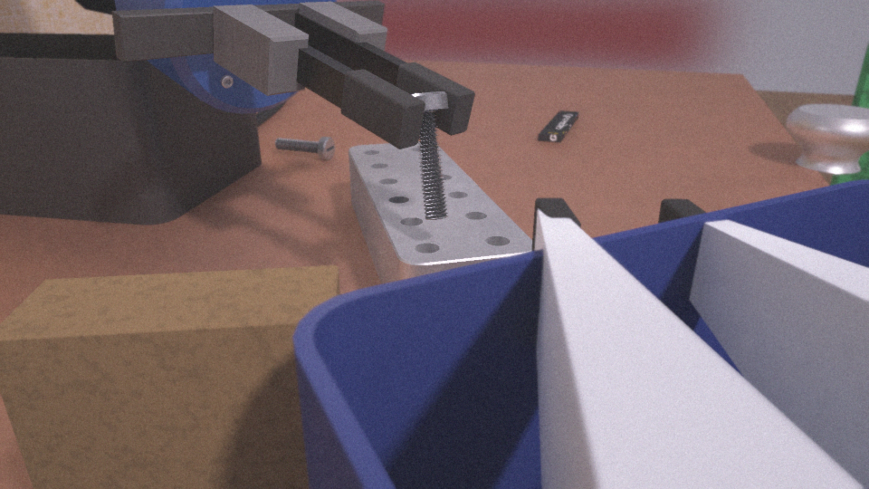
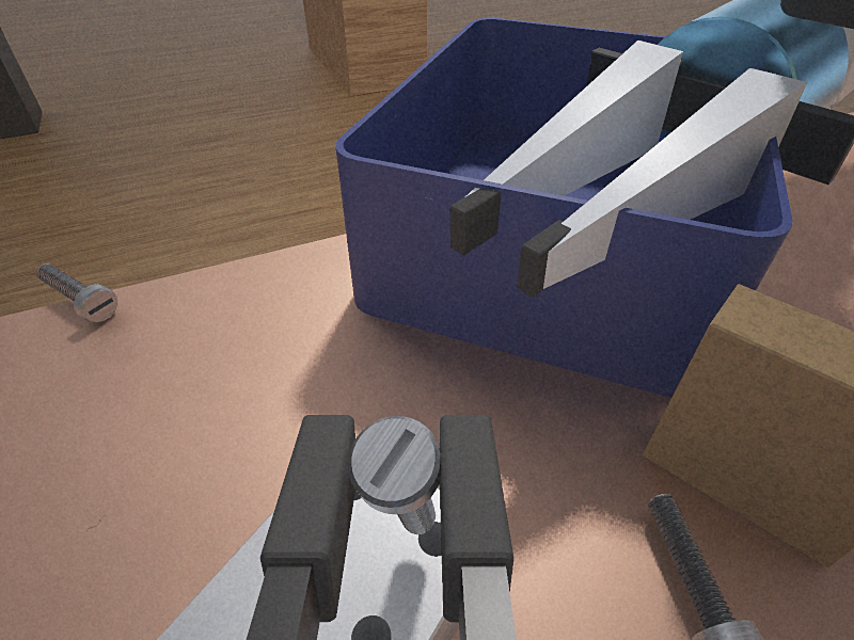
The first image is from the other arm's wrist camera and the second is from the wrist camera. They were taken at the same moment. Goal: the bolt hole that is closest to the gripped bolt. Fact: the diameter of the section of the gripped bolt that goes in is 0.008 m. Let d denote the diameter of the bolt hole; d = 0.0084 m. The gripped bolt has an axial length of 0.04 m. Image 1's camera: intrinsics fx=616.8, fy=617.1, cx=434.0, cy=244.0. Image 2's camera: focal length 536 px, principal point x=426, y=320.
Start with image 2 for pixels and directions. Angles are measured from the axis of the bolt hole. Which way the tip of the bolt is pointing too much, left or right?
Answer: It points too much to the right.
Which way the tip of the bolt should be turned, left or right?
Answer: It should be turned to the left.
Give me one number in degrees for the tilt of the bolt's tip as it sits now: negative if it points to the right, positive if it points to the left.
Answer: -5°
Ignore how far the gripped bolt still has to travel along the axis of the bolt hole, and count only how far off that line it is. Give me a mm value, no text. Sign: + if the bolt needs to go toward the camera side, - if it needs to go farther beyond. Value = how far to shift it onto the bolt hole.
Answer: 0.6
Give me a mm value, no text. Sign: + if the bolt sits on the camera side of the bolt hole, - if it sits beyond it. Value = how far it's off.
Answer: -0.6
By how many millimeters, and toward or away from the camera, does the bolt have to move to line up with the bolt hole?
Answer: 0.6 mm toward the camera.
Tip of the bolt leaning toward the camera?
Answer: No
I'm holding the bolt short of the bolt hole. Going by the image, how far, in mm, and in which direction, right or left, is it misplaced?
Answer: 4.0 mm, left
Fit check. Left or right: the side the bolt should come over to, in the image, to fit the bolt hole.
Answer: Right
